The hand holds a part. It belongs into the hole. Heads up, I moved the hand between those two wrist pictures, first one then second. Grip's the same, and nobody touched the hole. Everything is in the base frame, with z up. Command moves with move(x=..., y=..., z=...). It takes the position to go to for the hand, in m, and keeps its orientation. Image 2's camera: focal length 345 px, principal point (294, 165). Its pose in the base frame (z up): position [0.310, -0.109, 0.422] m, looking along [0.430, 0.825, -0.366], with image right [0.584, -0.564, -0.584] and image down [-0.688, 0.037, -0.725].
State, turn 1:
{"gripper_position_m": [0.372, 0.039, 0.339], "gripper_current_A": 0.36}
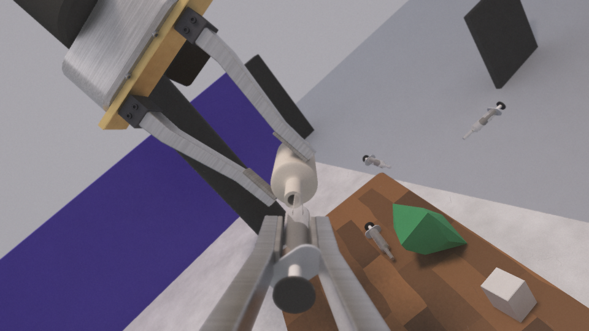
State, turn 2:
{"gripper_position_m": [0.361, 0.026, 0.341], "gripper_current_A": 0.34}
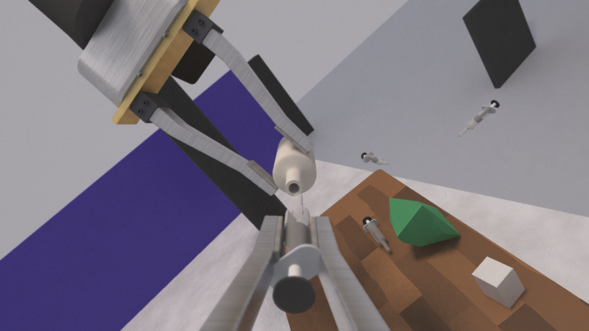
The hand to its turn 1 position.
move(x=0.372, y=0.039, z=0.339)
